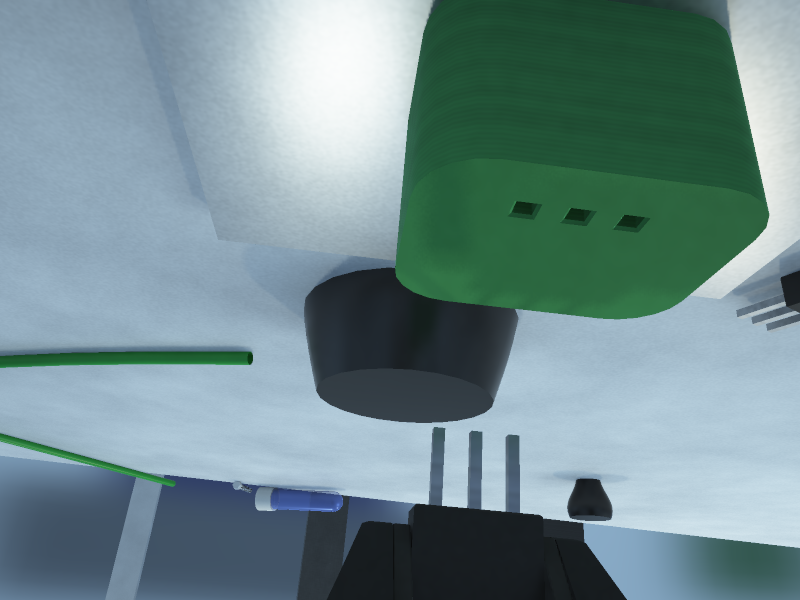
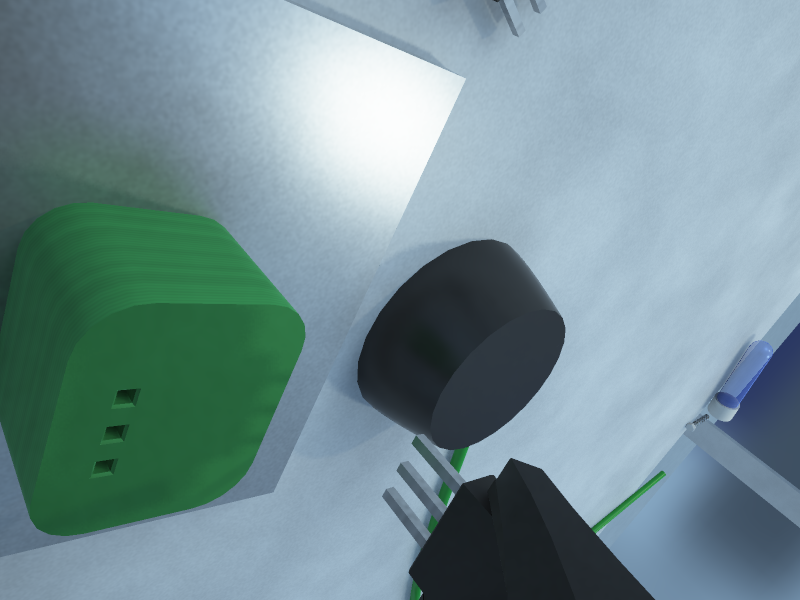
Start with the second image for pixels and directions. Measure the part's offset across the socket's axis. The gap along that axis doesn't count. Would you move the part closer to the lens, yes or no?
Yes
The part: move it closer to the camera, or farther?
Closer
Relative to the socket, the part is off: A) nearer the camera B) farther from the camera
B
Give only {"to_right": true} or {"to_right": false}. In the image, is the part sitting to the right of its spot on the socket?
{"to_right": true}
